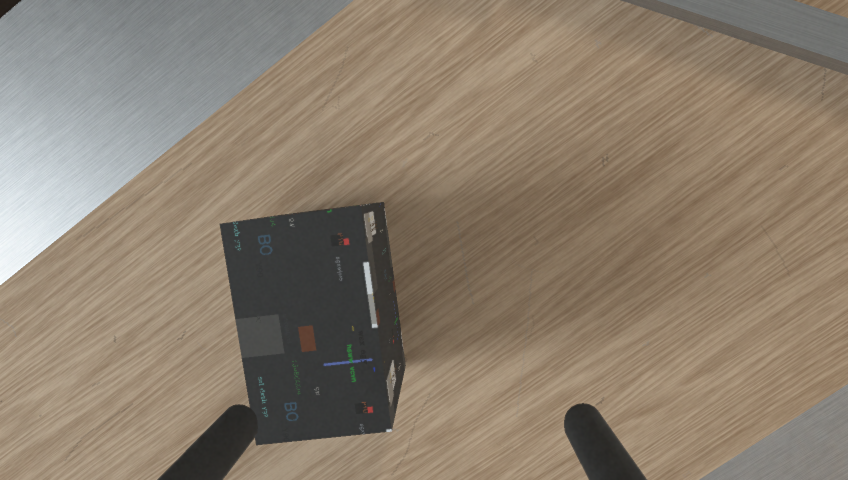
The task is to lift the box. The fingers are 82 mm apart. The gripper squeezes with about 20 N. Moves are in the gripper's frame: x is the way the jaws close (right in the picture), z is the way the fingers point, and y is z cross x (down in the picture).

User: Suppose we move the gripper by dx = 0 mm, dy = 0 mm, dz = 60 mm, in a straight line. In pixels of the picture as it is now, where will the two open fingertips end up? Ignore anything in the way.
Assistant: (315, 350) and (525, 349)

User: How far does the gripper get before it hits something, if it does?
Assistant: About 19 mm

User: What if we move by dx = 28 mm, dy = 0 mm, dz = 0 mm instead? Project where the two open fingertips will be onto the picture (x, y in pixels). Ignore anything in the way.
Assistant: (362, 422) and (672, 422)

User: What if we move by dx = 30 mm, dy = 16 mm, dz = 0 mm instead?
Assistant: (369, 478) and (676, 479)

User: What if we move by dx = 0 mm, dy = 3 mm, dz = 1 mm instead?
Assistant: (261, 431) and (562, 430)

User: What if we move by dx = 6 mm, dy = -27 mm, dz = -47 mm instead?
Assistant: (181, 399) and (674, 397)
